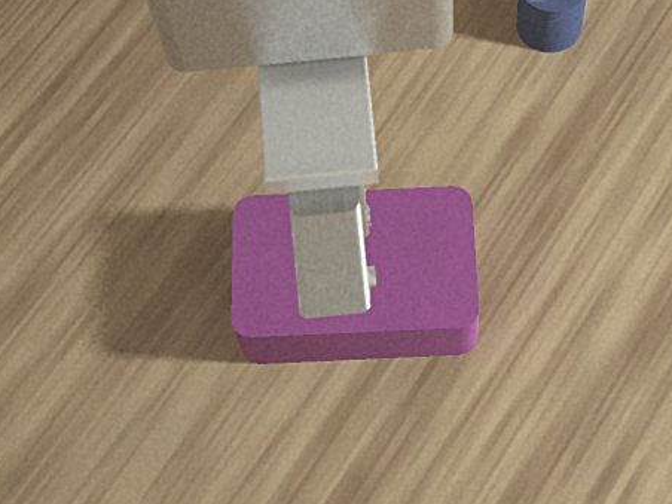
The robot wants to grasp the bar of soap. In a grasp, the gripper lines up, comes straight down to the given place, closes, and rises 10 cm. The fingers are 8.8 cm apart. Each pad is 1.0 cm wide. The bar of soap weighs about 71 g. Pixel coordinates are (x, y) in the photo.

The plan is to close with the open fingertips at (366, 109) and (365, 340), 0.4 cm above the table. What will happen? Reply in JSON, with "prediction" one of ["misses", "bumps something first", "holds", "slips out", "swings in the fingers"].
{"prediction": "bumps something first"}
